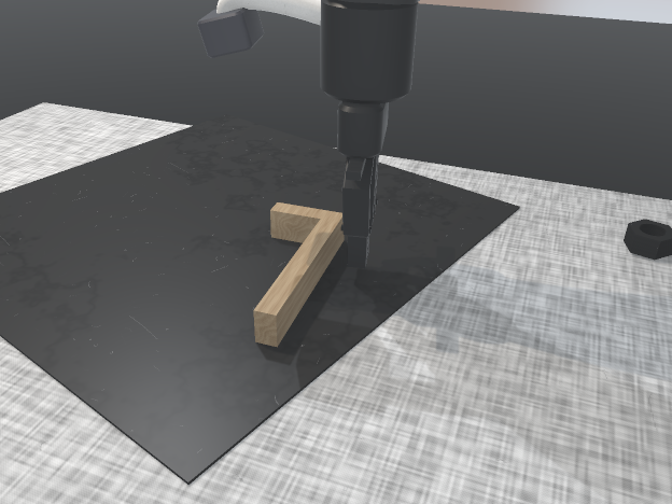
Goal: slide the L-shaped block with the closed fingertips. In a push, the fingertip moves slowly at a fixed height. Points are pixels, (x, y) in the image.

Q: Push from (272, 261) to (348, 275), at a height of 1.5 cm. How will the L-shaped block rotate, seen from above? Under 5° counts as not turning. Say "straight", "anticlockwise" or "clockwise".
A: anticlockwise
